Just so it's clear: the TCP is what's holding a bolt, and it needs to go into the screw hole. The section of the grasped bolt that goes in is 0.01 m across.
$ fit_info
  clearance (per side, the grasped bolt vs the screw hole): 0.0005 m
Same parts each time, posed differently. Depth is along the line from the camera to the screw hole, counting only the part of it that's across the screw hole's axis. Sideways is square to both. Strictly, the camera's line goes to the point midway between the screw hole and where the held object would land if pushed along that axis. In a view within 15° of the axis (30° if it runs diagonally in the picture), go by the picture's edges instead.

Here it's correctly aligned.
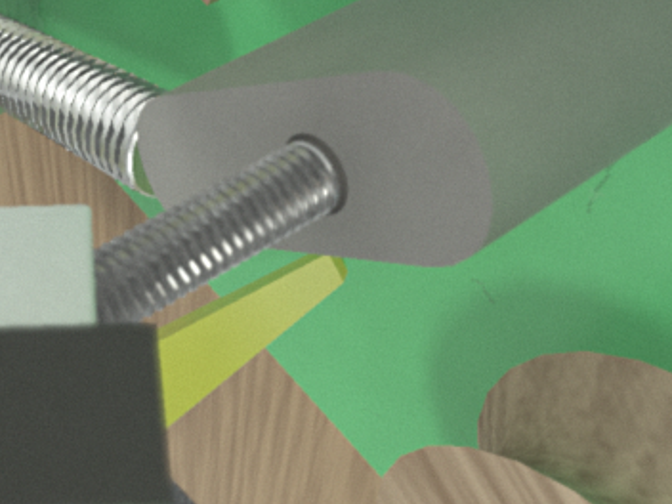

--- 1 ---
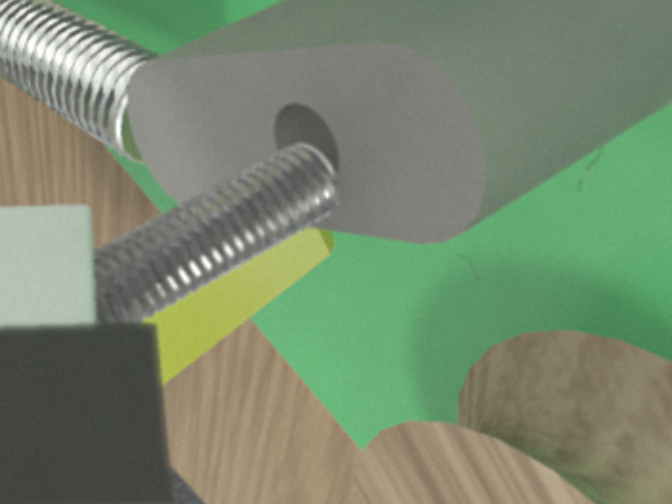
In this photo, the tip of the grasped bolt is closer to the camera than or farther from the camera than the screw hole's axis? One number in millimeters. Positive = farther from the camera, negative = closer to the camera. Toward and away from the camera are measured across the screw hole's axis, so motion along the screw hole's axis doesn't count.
1.4

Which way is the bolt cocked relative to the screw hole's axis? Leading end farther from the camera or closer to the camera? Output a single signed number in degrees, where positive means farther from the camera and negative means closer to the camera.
0

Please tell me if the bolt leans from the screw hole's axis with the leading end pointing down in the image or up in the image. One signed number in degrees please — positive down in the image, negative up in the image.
0
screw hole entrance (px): (305, 146)
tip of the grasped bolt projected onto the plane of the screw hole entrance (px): (314, 177)

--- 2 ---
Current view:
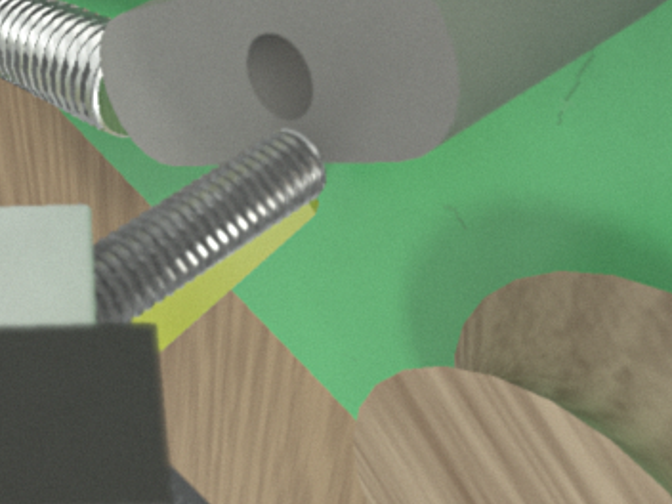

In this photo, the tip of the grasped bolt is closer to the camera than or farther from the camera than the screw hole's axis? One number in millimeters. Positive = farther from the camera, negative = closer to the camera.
4.1

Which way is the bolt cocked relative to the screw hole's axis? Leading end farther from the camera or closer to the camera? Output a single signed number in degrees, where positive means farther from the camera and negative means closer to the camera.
1

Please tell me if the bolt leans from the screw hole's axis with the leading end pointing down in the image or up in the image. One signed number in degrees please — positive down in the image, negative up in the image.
-2
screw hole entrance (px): (278, 77)
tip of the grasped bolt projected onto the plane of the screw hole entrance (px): (299, 161)

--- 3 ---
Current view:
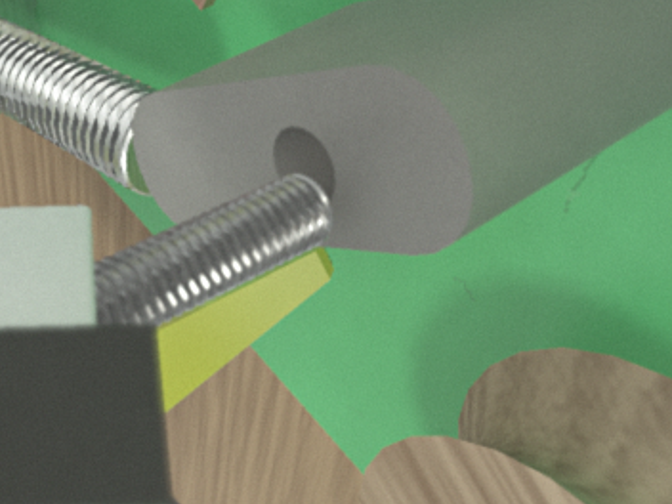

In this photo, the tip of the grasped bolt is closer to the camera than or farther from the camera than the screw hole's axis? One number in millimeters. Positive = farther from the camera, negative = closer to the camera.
-0.2

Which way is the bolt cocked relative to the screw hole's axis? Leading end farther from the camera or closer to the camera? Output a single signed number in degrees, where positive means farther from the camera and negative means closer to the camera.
3

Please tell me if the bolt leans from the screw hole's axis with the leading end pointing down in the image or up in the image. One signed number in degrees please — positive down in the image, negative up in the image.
3
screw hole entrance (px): (303, 167)
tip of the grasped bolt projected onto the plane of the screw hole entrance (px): (322, 199)

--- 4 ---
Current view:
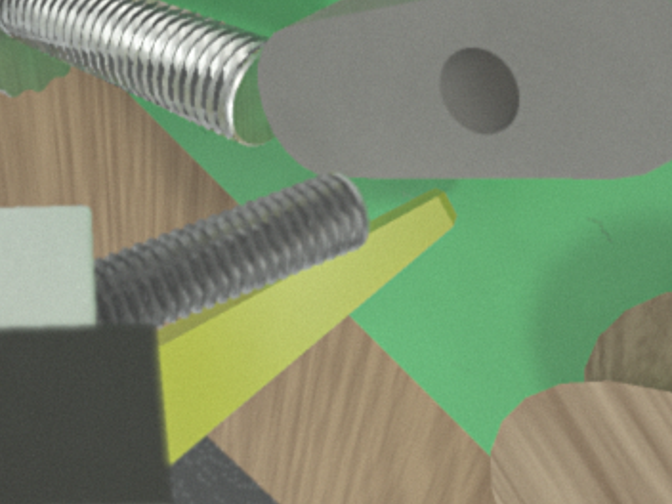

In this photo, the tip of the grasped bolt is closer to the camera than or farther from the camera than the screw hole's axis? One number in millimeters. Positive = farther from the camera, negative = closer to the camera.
6.6

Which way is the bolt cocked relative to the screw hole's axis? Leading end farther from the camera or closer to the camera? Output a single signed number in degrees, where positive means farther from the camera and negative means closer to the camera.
-7

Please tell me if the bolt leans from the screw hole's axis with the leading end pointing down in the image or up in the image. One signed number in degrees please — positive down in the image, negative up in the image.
9
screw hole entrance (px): (478, 91)
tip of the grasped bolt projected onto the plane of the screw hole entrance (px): (458, 139)

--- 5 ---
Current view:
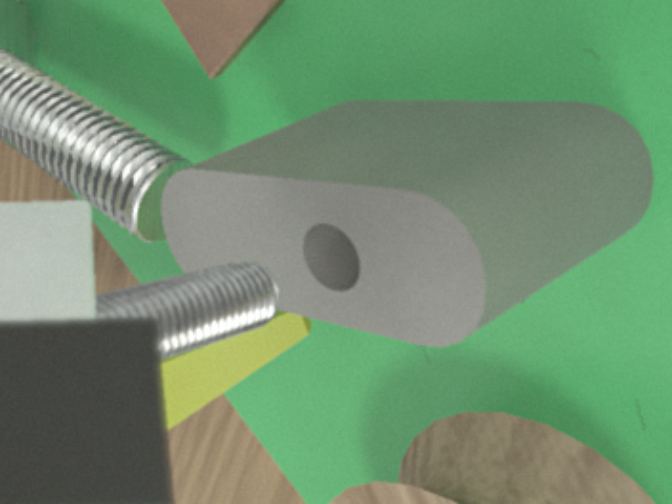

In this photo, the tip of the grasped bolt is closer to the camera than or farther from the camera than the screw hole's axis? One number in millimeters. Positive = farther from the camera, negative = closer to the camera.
-1.4

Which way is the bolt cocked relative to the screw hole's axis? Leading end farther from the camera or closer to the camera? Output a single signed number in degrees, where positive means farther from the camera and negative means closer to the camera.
18

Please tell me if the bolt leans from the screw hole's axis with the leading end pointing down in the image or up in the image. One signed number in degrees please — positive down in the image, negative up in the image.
7
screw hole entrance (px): (330, 257)
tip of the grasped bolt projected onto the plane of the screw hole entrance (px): (334, 250)

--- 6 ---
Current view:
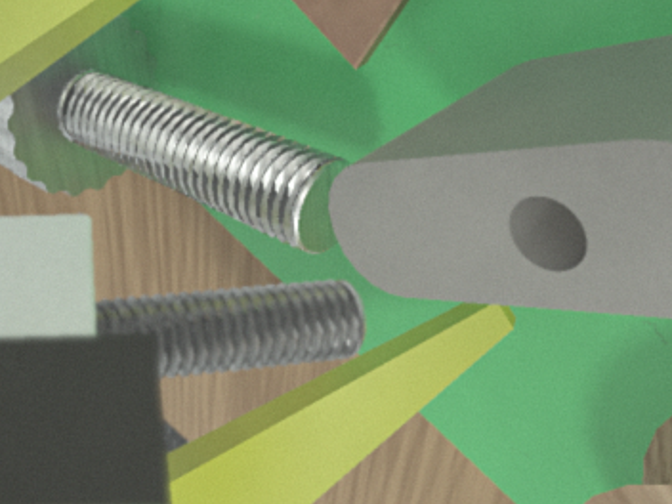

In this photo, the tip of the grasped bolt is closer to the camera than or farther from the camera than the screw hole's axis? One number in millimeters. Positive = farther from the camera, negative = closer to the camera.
2.8

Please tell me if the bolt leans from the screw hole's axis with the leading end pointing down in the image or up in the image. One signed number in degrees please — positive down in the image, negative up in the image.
25
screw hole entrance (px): (546, 234)
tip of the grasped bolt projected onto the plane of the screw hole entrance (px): (504, 208)

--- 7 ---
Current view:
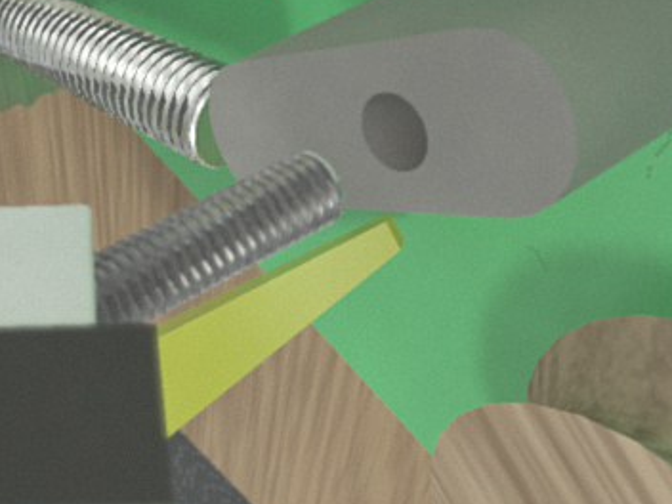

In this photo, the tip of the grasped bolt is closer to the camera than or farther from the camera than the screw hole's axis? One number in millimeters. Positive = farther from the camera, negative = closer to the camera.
-1.0

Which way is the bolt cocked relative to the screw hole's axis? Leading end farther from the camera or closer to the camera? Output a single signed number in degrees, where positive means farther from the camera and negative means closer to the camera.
0

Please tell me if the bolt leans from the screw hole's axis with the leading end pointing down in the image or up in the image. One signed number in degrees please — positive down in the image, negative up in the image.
1
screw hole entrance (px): (393, 132)
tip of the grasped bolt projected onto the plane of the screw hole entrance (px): (403, 139)
